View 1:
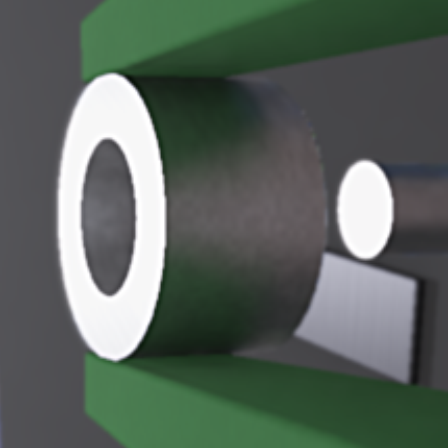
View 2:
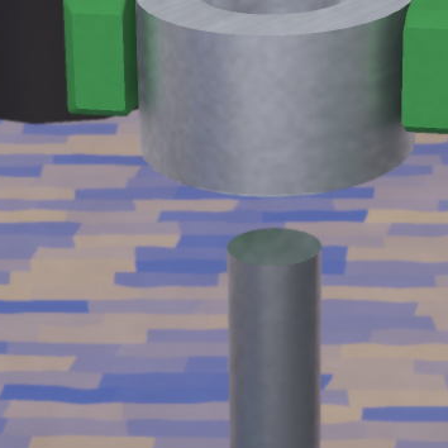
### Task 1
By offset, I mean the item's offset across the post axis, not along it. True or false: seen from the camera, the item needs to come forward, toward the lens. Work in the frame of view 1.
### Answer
True
